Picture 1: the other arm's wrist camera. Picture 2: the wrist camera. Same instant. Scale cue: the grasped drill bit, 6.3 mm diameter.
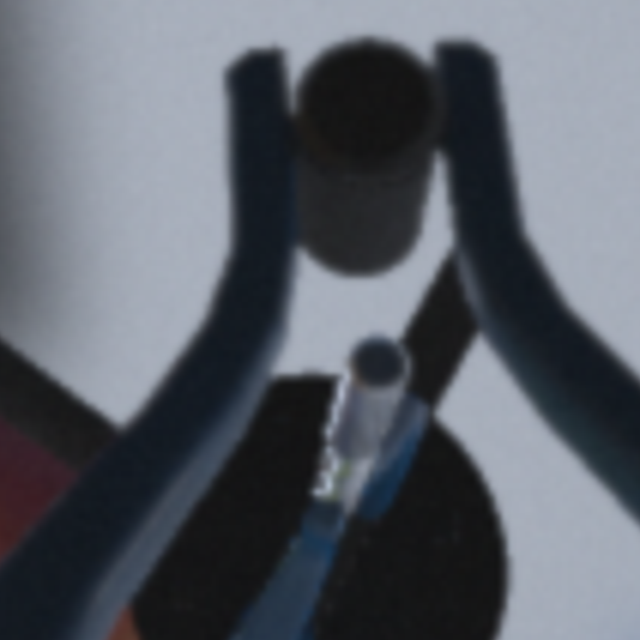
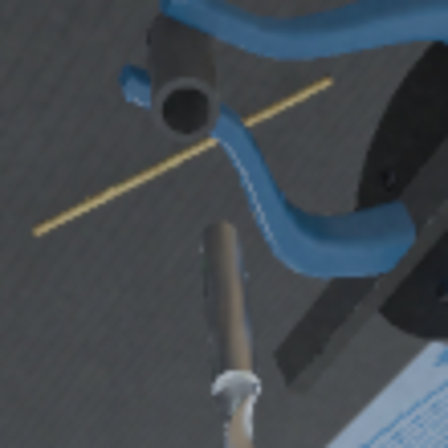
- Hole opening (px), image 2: (186, 110)
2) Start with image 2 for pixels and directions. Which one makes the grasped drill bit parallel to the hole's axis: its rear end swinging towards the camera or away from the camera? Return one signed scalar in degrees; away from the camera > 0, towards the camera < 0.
2
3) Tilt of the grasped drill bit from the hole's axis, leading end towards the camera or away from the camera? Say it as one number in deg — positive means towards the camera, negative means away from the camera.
-2
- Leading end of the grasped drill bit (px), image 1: (379, 364)
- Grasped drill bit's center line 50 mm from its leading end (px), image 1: (347, 458)
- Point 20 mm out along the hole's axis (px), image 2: (193, 181)
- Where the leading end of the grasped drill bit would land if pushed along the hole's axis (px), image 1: (394, 280)
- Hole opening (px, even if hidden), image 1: (357, 215)
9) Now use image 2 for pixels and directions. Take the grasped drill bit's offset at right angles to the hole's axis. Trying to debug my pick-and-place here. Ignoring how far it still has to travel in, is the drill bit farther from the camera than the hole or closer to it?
Farther
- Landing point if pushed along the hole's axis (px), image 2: (208, 140)
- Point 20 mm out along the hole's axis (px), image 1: (349, 287)
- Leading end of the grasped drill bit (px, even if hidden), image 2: (219, 238)
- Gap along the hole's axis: 26.9 mm
